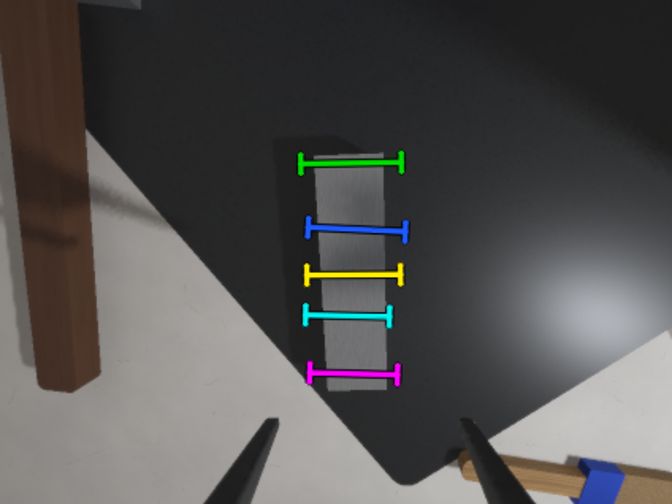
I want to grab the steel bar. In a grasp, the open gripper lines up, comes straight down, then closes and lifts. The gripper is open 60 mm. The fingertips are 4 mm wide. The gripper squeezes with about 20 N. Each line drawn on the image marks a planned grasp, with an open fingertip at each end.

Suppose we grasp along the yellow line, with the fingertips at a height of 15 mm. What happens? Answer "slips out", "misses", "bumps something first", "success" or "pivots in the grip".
success
